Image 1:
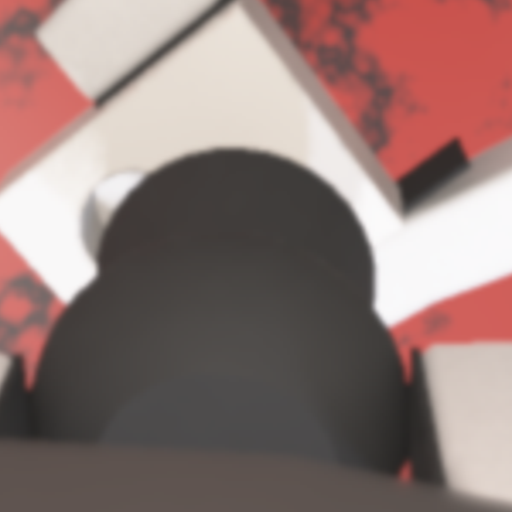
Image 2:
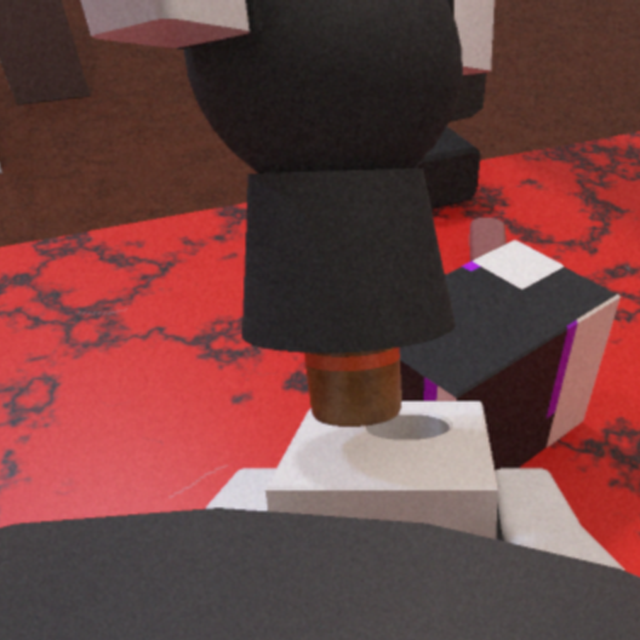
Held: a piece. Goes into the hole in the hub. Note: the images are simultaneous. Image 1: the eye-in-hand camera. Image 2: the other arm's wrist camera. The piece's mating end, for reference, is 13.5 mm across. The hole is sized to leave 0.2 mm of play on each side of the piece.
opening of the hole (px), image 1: [139, 232]
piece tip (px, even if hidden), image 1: [241, 244]
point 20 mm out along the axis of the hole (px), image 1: [115, 294]
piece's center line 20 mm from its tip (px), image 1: [234, 313]
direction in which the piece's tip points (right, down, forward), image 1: [-0.04, -0.48, 0.87]
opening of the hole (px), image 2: [407, 424]
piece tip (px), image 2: [357, 412]
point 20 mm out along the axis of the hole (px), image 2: [405, 299]
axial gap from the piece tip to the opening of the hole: 5.3 mm
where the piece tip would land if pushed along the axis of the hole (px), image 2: [359, 446]
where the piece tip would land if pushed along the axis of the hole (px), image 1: [244, 229]
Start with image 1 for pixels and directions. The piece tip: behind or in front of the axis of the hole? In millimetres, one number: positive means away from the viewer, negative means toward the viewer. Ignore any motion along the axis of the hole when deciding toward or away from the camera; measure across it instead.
-4.1
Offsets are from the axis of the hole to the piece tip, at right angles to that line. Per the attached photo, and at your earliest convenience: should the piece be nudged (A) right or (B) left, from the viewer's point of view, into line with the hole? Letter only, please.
B
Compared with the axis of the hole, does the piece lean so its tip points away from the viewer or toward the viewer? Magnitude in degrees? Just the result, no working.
1° toward
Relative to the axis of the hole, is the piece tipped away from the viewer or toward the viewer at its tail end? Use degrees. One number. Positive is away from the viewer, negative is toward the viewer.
+1
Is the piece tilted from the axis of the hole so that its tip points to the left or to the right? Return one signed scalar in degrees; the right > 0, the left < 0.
-1
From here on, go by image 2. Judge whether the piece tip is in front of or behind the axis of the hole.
in front
